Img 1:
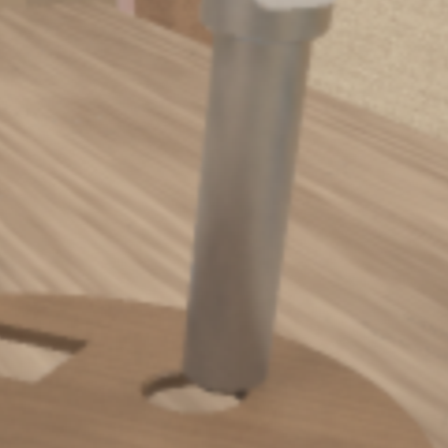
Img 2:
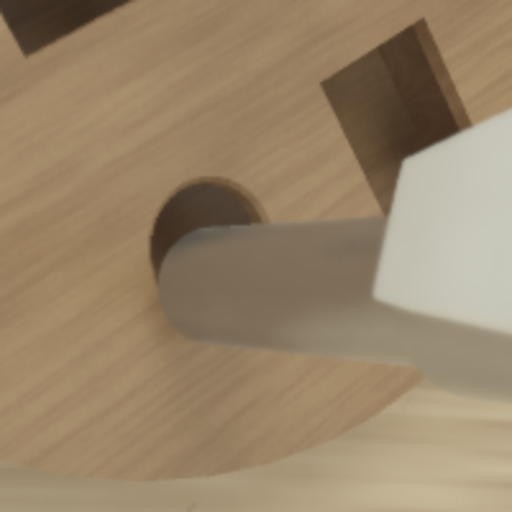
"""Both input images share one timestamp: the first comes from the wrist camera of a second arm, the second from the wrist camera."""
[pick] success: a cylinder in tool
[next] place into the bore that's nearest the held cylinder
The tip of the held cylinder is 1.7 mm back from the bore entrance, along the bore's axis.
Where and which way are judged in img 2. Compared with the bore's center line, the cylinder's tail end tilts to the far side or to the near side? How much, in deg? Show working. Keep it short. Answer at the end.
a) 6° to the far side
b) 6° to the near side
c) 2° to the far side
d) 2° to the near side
If it were straight, the cylinder would be seen about 30° from end-on
It's seen about 24° from end-on
Its tail end leans 30 - 24 = 6° to the near side, so its tip points to the far side
Answer: b

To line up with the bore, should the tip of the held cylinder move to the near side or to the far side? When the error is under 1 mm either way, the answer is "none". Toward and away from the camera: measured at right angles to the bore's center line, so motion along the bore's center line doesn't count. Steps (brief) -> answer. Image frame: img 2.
Img 2: tip at (208, 285), bore at (213, 247)
Img 1: tip at (223, 378), bore at (193, 389)
Let g be the gap along the axis, d the offset away from img 2's camera, and s the offset downward in img 2
s ≈ 5.0 mm
In img 2 it looks -0.8 mm out along the axis: 0.5 g + 0.87 d - 0.02 s = -0.8
In img 1 it looks 2.1 mm out along the axis: 0.91 g + 0.34 d + 0.23 s = 2.1
Solving: g = 1.7 mm, d = -1.8 mm
Answer: far side

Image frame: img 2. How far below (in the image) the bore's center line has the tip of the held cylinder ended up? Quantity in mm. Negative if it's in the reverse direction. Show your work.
Tip at (208, 285), bore at (213, 247)
Gap along the axis ≈ 1.7 mm
Pushed straight in, it lands at (201, 285)
Its miss has a component of 37.7 px toward the bottom of the picture
Scale that way ≈ 7.58 px/mm
Offset = 37.7 / 7.58 = 5.0 mm
Answer: 5.0
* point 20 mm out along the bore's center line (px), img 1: (197, 283)
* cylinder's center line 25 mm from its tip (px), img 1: (238, 248)
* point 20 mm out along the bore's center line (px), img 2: (297, 246)
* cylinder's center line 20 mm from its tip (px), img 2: (277, 287)
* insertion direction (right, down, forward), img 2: [-0.65, 0.00, 0.76]
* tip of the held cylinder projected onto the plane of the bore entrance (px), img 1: (222, 387)
